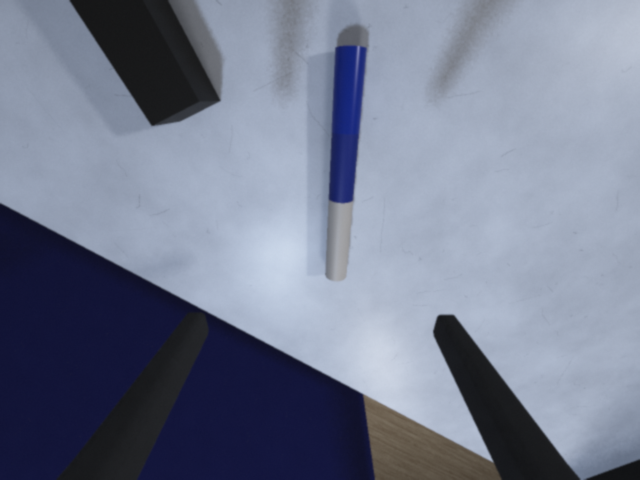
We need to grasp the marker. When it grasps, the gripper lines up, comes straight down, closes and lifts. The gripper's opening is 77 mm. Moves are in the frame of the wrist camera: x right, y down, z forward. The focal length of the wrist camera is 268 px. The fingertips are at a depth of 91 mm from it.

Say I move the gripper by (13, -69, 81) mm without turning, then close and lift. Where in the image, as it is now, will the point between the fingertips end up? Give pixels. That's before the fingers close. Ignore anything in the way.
(340, 176)

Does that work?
Yes
